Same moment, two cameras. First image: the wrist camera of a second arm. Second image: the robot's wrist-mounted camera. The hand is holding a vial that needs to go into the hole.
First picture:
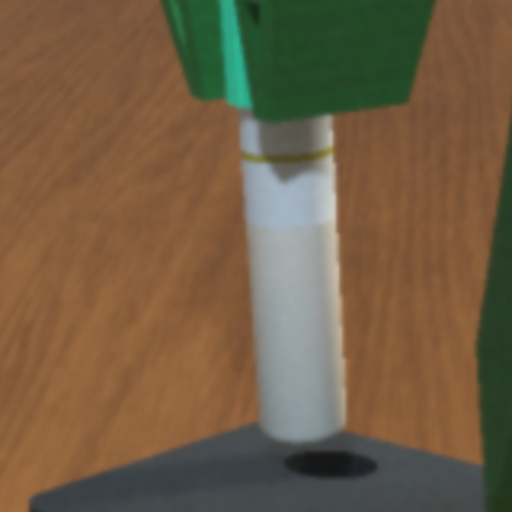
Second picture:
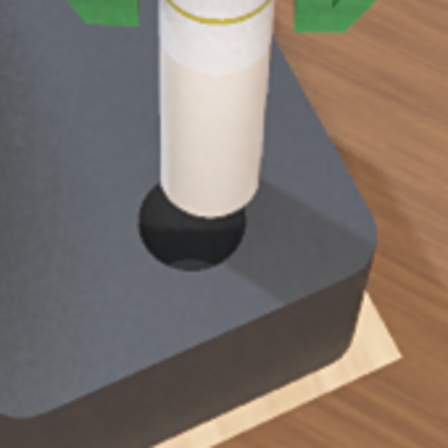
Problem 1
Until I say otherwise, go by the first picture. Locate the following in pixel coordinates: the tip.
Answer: x=303, y=429
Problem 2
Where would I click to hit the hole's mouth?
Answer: x=330, y=464
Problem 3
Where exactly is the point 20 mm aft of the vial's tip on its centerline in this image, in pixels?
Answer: x=294, y=272
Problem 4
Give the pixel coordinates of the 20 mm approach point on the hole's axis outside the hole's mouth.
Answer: x=337, y=307
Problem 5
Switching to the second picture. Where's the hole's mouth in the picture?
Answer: x=192, y=221
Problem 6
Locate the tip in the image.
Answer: x=209, y=178
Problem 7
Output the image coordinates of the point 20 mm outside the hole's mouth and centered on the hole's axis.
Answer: x=194, y=136
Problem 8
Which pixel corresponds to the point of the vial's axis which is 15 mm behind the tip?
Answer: x=213, y=99
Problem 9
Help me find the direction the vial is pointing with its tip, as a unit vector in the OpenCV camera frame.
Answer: [-0.08, 0.63, 0.78]
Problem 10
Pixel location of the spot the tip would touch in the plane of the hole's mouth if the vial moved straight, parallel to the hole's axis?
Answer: x=209, y=195
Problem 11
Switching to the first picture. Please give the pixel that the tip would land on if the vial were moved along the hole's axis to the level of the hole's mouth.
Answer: x=302, y=462
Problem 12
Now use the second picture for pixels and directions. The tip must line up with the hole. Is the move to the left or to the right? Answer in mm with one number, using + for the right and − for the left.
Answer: -1.8
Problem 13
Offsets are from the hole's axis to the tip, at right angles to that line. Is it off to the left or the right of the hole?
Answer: right
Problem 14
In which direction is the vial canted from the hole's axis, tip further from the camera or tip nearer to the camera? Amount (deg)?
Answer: Nearer, 6.0°
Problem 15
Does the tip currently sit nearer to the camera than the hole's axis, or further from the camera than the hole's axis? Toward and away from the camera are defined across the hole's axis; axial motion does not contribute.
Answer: Further
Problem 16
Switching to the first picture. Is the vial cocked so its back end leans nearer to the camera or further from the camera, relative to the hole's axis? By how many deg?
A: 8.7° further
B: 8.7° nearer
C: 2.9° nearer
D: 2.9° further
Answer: C
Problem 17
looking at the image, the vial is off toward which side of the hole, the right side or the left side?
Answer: the left side
